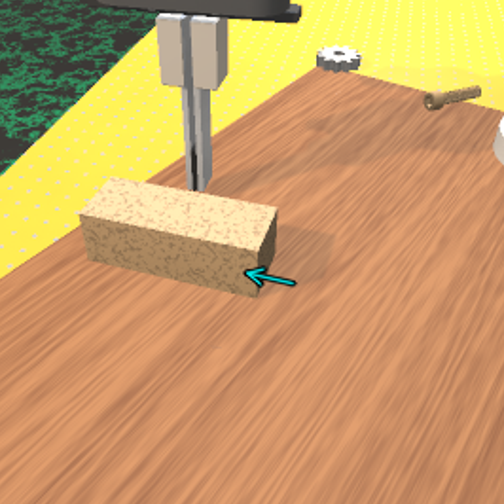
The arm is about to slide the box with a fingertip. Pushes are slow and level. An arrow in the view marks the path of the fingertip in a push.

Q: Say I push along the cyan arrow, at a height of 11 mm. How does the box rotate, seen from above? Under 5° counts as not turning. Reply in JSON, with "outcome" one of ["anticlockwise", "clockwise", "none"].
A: {"outcome": "none"}
